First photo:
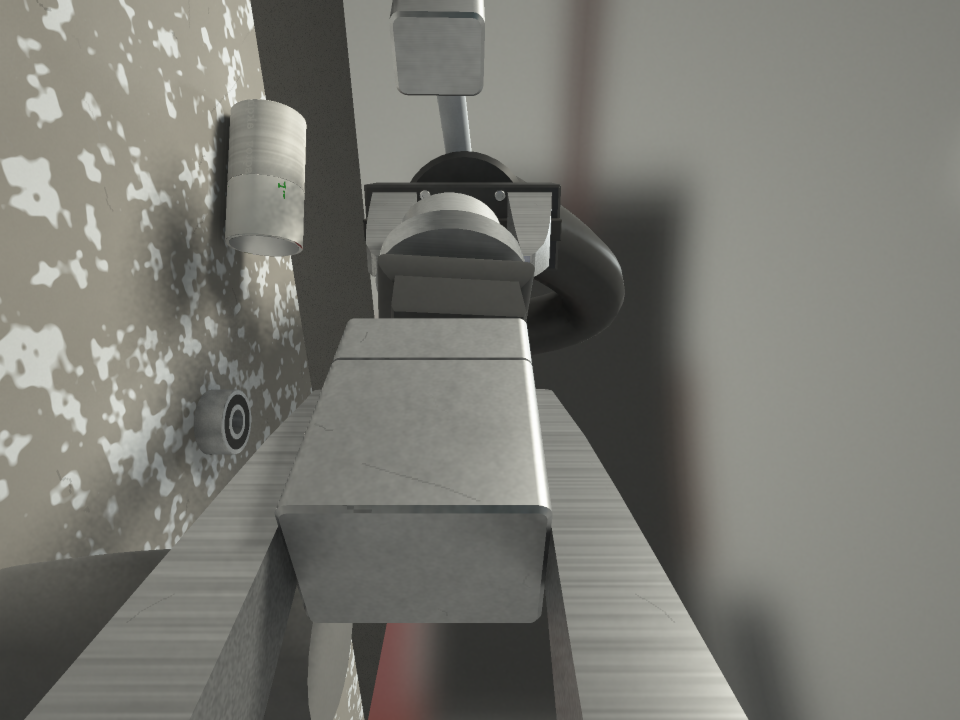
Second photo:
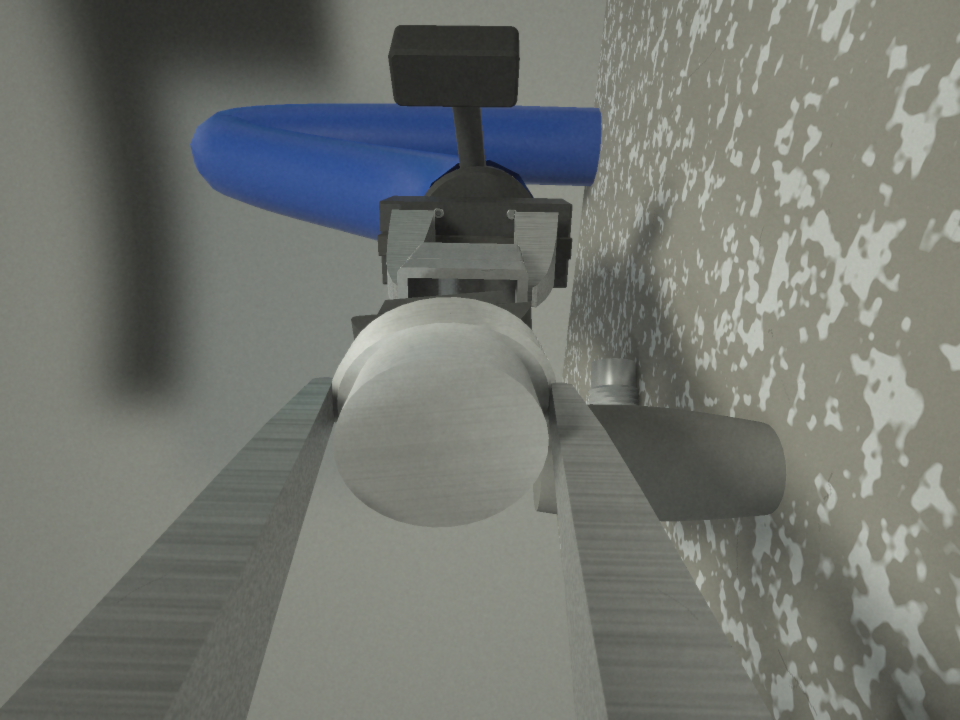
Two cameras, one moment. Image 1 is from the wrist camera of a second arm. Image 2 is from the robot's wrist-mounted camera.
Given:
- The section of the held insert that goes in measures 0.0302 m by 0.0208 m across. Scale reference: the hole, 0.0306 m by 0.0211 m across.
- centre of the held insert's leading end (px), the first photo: (456, 350)
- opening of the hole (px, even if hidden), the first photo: (439, 373)
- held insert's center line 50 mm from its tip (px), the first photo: (451, 257)
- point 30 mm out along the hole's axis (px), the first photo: (446, 304)
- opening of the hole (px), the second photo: (462, 315)
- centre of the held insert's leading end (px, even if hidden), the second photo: (447, 332)
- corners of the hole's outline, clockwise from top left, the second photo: (407, 277), (517, 279), (514, 352), (409, 349)
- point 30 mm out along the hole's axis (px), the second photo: (455, 350)
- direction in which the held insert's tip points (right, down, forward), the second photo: [-0.04, -0.33, 0.94]
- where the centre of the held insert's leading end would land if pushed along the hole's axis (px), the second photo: (450, 320)
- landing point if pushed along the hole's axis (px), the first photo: (455, 378)
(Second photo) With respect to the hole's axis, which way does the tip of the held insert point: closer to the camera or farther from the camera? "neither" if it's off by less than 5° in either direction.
neither
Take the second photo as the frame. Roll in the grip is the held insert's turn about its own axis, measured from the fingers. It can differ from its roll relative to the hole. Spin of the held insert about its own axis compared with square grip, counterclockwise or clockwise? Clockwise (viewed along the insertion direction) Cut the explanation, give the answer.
counterclockwise
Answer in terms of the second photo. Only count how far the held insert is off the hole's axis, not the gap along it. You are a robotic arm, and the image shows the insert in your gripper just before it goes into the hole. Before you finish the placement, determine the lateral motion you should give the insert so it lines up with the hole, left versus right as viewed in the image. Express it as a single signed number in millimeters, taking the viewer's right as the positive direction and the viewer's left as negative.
+3 mm
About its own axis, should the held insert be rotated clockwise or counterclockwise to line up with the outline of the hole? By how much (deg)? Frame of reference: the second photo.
clockwise, 5°
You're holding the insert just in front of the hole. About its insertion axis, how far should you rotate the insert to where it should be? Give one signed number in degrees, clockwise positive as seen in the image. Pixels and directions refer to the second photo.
+5°
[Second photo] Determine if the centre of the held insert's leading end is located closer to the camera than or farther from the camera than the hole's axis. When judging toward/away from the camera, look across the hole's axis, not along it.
farther
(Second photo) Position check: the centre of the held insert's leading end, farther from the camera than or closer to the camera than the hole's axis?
farther
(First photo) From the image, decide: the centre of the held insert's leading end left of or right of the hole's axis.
right
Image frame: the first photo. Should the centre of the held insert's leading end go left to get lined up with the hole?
yes
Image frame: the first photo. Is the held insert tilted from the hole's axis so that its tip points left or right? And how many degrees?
right, 4°
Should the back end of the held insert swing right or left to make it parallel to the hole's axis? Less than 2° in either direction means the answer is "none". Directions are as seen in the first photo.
right
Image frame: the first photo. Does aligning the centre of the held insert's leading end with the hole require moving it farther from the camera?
no
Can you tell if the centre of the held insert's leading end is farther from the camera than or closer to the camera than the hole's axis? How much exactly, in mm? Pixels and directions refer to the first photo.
farther, 1 mm
